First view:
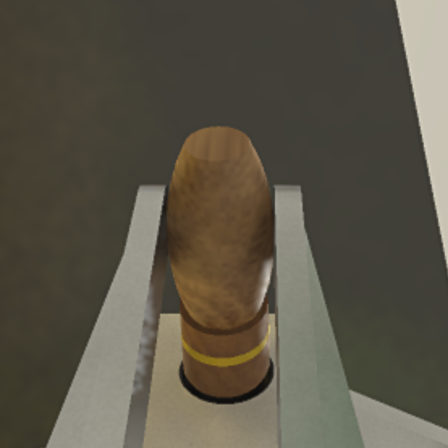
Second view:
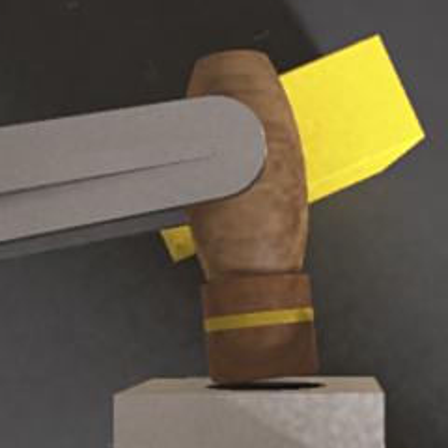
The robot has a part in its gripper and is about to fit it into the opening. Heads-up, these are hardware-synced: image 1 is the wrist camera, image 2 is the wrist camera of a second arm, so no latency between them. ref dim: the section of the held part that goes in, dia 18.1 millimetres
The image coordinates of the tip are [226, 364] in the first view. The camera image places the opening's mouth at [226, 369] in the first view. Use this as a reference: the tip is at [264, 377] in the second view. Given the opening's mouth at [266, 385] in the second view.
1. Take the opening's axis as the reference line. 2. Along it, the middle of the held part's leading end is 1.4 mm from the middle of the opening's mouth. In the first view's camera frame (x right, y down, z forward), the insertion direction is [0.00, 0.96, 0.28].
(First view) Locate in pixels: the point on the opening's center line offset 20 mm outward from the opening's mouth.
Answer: [225, 287]
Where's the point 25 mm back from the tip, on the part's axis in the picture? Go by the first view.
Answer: [222, 268]
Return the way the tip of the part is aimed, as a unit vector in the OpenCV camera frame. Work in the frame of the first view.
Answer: [0.02, 0.93, 0.37]
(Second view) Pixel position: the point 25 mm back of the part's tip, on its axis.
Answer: [249, 229]
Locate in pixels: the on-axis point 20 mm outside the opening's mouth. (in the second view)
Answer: [264, 265]
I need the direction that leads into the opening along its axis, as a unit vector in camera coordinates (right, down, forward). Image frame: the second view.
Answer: [0.01, 1.00, -0.04]
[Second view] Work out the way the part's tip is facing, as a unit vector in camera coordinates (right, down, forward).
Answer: [0.11, 0.99, -0.07]
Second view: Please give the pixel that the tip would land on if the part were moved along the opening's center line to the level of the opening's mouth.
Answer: [264, 385]
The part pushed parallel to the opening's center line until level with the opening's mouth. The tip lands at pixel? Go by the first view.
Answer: [226, 370]
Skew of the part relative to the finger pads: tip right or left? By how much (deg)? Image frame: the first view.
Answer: 1° right
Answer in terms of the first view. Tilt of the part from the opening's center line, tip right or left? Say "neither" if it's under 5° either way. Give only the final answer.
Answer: neither
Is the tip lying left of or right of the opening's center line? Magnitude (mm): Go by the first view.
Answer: 0.0 mm
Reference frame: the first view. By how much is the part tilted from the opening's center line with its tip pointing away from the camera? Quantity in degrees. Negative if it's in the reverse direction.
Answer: 5
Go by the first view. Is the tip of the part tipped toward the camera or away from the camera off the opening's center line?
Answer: Away
